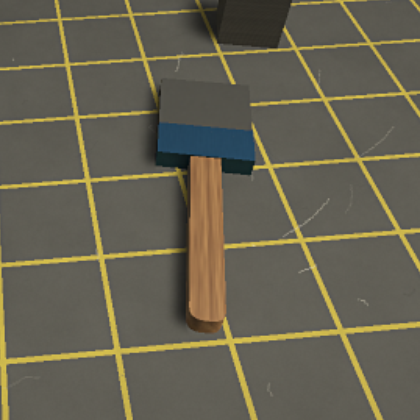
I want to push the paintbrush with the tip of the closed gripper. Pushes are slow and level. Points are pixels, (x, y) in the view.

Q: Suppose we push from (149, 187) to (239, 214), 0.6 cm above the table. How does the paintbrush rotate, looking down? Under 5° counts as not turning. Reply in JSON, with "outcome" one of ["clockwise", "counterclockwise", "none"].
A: {"outcome": "counterclockwise"}
